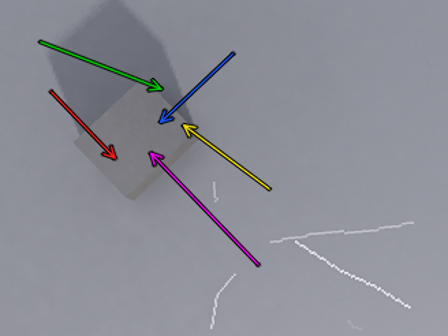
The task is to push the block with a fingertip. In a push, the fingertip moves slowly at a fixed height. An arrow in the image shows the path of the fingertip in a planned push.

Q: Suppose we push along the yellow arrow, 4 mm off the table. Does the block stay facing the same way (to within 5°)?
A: No
